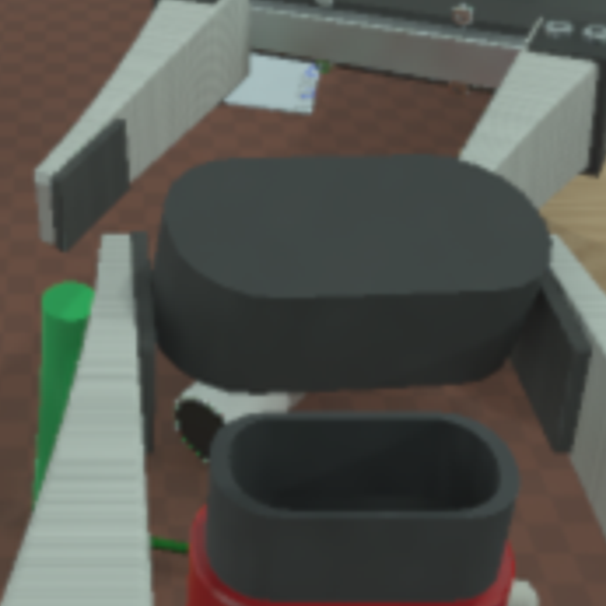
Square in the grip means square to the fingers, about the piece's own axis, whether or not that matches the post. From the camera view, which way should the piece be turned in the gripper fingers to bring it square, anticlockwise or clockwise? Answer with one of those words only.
clockwise

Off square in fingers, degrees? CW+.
-8.3°

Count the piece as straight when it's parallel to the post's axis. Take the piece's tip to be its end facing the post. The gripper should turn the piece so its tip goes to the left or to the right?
So the tip goes to the right.

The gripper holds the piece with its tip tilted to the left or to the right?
The tip is tilted to the left.

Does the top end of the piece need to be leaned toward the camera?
No

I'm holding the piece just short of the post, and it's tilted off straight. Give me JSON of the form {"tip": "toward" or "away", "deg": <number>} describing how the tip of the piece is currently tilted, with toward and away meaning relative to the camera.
{"tip": "away", "deg": 4.6}

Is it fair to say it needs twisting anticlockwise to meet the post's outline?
No

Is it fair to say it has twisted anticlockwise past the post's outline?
Yes

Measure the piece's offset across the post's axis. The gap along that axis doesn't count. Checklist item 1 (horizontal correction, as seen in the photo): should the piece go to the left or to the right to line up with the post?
Right

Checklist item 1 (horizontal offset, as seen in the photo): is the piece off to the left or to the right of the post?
Left

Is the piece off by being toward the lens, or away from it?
Toward the lens, 5.1 mm.

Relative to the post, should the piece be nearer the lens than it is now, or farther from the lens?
Farther
